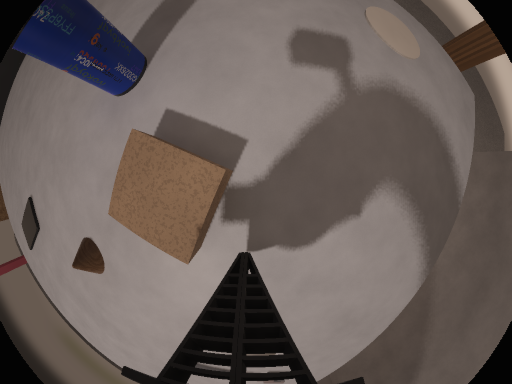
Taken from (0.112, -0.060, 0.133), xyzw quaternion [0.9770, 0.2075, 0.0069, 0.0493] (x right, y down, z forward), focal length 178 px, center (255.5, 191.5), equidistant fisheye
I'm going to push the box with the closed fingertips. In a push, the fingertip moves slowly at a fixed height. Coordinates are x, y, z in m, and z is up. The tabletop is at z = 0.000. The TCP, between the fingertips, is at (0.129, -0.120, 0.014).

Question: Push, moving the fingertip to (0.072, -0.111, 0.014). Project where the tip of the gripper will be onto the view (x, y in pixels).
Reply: (179, 217)

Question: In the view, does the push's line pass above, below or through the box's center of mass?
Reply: Below it

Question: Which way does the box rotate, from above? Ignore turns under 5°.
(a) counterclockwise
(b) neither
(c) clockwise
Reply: c
